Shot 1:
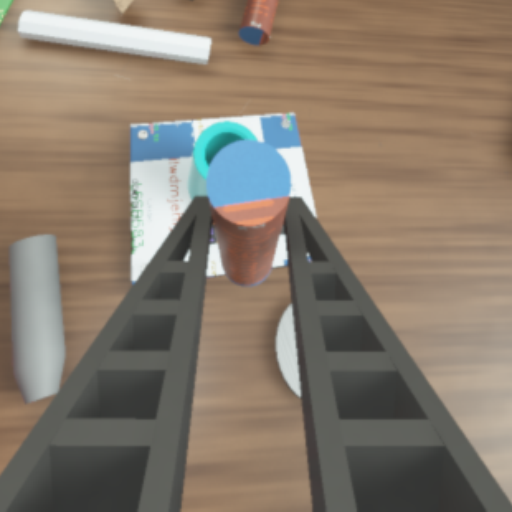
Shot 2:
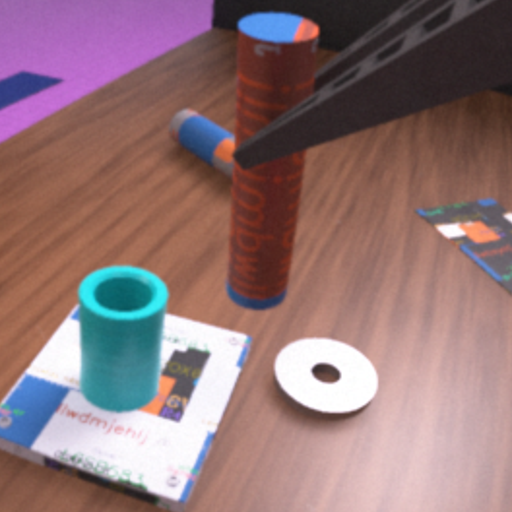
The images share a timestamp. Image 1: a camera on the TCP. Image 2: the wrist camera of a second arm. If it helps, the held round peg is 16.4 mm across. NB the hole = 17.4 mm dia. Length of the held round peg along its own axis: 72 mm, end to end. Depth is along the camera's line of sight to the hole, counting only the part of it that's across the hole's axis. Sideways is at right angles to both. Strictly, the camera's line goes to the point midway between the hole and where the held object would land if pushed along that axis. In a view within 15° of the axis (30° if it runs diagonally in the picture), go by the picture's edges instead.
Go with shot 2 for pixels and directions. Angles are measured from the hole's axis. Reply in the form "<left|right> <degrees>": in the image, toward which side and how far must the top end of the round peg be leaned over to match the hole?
right 3.6

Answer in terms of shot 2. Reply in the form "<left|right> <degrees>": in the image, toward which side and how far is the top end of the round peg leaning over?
left 3.6

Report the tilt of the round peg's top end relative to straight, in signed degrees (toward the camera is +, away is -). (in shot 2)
+7.7°

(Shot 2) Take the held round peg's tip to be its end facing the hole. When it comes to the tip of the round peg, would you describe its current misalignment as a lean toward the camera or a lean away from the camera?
Away

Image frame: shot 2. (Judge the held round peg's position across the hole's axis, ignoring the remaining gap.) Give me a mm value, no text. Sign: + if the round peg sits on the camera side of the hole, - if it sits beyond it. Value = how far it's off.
9.3

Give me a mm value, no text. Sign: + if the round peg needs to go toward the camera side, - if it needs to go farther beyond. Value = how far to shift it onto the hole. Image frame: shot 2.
-9.3

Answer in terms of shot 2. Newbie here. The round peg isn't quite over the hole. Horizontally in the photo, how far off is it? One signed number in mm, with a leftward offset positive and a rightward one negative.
-36.6 mm
